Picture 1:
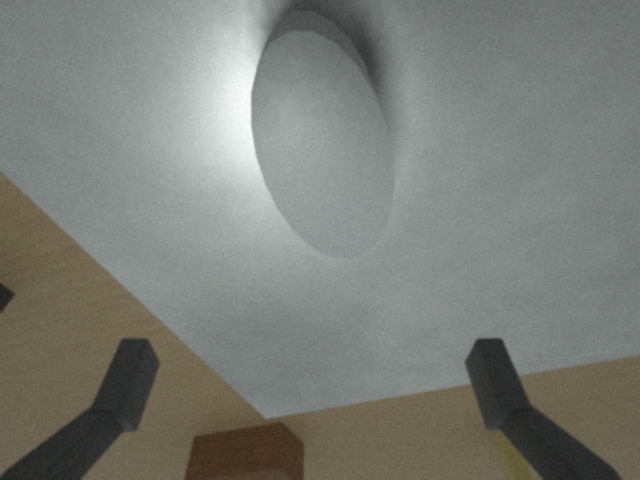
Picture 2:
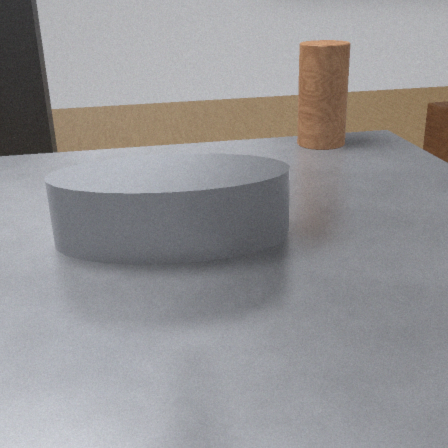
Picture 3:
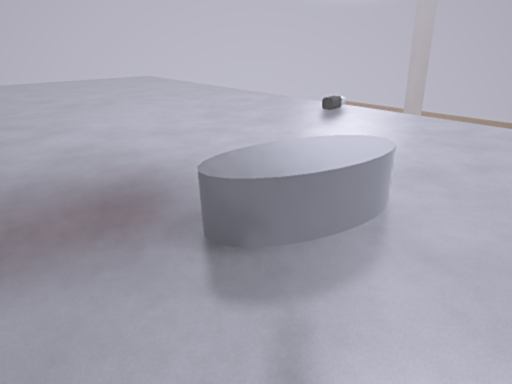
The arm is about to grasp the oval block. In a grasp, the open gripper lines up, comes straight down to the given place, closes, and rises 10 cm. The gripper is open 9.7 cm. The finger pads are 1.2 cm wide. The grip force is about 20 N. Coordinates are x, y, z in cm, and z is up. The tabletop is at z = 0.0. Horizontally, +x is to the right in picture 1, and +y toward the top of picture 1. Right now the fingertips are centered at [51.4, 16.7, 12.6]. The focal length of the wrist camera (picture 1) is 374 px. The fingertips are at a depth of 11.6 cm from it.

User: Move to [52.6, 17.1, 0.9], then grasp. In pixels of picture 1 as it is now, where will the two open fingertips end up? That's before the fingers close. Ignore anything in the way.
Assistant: [245, 153] and [426, 155]

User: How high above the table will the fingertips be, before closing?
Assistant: 0.9 cm

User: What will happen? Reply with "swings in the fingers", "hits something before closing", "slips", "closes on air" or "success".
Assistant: success

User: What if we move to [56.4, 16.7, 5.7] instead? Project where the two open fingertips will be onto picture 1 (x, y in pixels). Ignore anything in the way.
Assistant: [318, 213] and [534, 214]

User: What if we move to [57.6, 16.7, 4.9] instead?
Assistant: [343, 202] and [551, 203]

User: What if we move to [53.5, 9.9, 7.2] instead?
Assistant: [263, 331] and [443, 331]

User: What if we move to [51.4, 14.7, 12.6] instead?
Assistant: [172, 383] and [453, 382]

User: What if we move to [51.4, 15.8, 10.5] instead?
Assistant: [180, 315] and [445, 315]

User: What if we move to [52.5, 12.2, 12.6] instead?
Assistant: [218, 414] and [466, 413]
